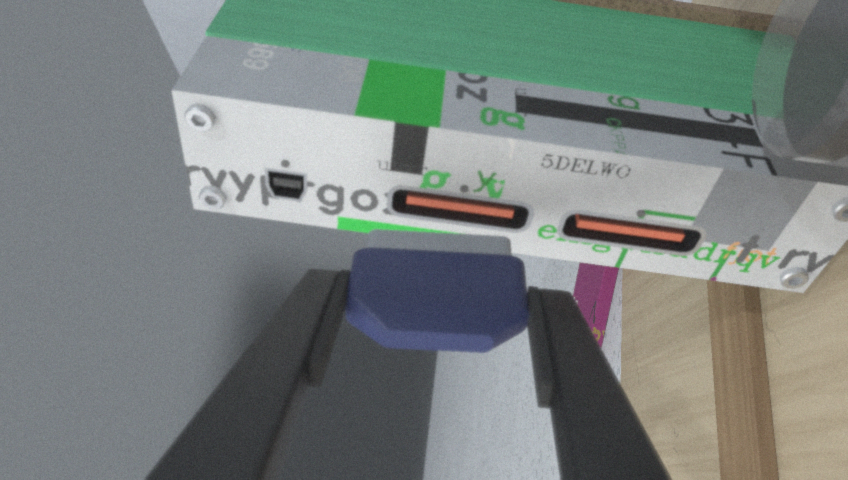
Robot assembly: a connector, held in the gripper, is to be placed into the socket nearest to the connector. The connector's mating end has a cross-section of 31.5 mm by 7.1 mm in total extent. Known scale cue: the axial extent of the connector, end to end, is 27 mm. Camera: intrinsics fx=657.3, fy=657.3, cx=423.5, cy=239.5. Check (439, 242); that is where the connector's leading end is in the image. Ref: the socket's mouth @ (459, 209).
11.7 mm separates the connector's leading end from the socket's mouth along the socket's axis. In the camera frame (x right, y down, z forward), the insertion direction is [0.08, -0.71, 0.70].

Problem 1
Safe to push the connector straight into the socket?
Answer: Not yet. Tilt the connector's rear end 2° left, pivoting on its leading end. Twist it 4° clockwise, as seen from its rear end. Shift the connector 4.2 mm right. Then push it straight in.
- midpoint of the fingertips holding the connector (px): (438, 288)
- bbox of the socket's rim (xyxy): [391, 189, 528, 228]
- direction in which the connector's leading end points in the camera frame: [0.04, -0.71, 0.70]
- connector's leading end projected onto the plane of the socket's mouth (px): (442, 207)
